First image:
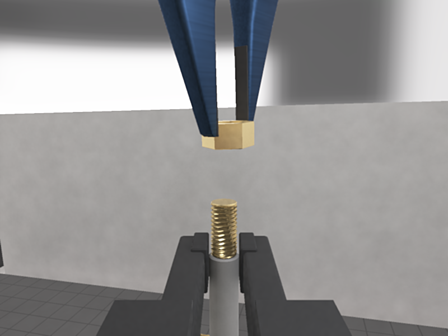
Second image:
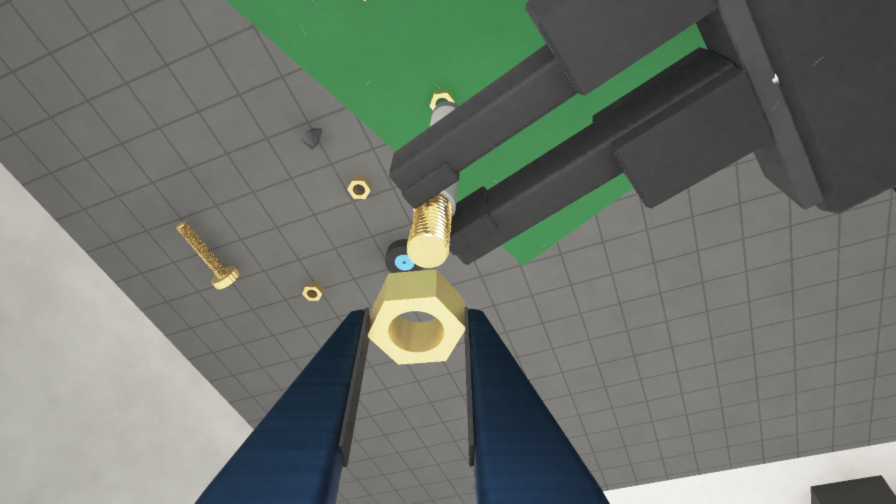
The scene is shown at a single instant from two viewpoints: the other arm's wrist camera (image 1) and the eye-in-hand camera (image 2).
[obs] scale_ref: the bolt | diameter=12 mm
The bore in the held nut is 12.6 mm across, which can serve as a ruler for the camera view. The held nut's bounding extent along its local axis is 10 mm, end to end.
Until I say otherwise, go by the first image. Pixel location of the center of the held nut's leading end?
(228, 146)

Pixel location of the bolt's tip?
(223, 201)

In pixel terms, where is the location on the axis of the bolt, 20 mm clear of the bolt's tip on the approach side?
(223, 156)

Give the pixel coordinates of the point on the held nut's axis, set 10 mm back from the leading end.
(227, 122)

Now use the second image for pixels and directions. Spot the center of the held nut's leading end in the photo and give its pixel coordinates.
(418, 302)

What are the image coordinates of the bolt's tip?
(427, 252)

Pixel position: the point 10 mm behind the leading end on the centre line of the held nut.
(416, 331)

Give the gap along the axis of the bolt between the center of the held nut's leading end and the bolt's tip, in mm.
24.7 mm

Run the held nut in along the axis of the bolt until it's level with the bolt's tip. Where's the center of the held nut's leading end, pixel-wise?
(427, 245)

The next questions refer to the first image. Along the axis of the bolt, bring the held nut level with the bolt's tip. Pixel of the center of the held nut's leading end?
(228, 202)

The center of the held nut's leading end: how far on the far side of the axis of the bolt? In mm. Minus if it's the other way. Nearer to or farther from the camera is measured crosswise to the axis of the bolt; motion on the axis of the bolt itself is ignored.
-1.4

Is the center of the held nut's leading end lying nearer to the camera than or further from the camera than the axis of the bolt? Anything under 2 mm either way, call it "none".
none

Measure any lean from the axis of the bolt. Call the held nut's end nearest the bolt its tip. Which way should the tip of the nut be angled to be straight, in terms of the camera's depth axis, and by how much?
Toward the camera, 3°

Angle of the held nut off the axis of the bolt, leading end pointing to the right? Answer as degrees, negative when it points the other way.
2

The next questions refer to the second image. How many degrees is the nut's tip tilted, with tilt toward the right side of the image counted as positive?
-3°

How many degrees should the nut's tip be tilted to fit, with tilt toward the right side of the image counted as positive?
3°
